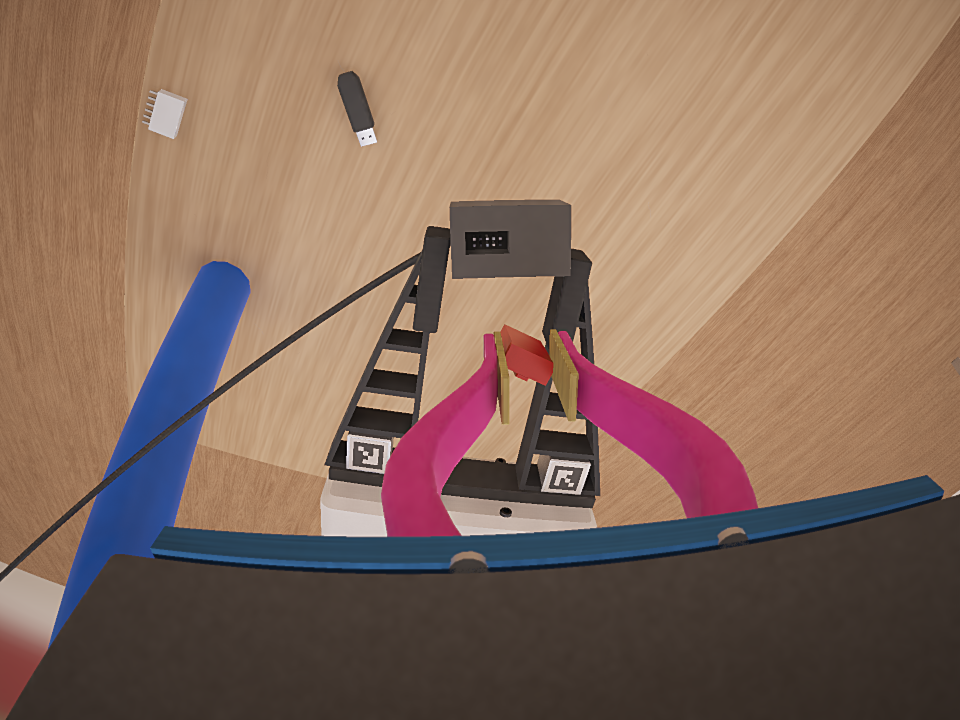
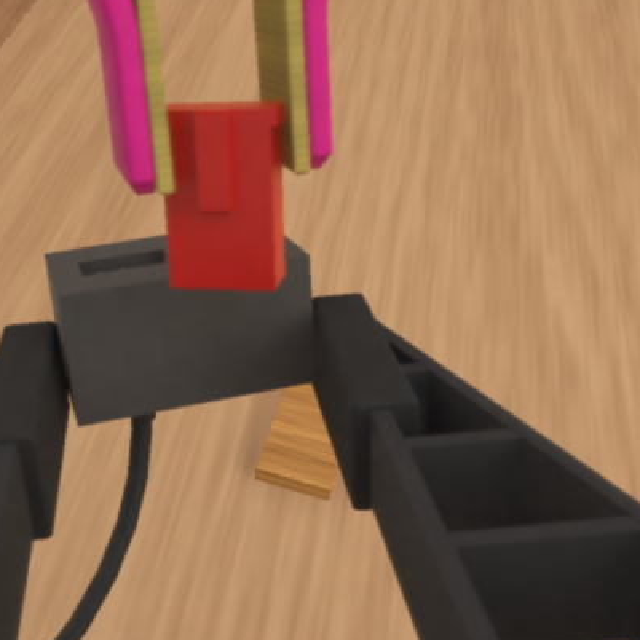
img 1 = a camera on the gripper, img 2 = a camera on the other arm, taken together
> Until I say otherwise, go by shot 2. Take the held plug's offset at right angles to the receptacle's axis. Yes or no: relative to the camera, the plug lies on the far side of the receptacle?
No

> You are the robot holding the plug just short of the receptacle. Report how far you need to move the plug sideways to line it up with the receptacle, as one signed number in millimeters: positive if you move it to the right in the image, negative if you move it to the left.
-13.8 mm

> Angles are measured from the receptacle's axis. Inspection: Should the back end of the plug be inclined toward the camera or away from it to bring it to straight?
The back end should be inclined 2° toward the camera.

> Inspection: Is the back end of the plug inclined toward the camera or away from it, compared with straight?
The back end is inclined 2° away from the camera.

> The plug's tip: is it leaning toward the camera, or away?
toward

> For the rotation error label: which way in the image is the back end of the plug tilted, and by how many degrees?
Right, 3°

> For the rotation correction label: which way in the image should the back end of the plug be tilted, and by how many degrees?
Left, 3°
